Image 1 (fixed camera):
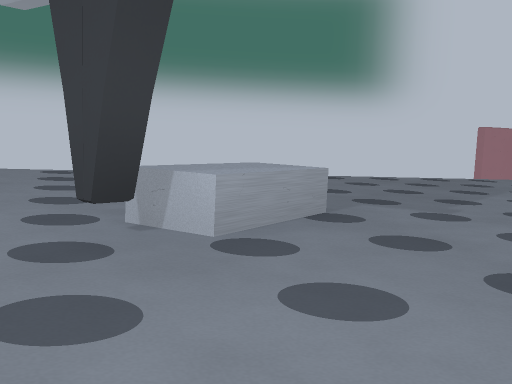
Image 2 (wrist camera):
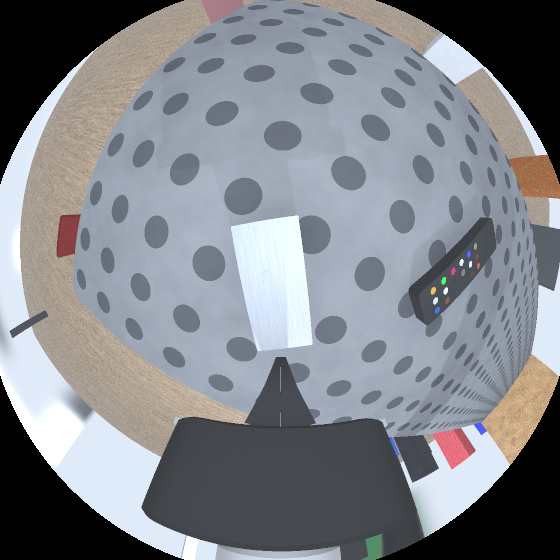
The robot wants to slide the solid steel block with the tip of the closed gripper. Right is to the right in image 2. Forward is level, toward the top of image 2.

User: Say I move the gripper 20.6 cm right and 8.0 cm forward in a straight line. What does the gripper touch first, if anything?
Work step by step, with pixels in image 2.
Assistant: Path of the gripper's tip: [280, 363] to [470, 275]
Height above the table: 1.1 cm to 1.1 cm
After 12.6 cm, a finger hits the remote at [421, 305].
Answer: The remote
